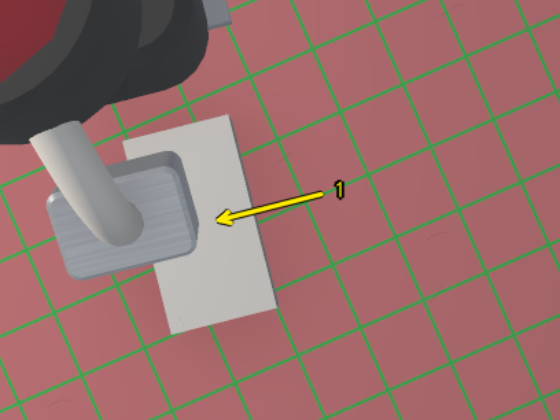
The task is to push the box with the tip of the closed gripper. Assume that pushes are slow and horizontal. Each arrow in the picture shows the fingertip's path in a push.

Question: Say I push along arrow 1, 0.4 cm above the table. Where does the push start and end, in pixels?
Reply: From (321, 194) to (218, 220)

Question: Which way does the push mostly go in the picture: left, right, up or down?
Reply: left

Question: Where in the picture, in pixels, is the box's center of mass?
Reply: (202, 224)

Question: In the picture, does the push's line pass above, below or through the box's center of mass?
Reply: Through it

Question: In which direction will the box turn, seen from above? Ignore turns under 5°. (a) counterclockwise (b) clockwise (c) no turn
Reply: c
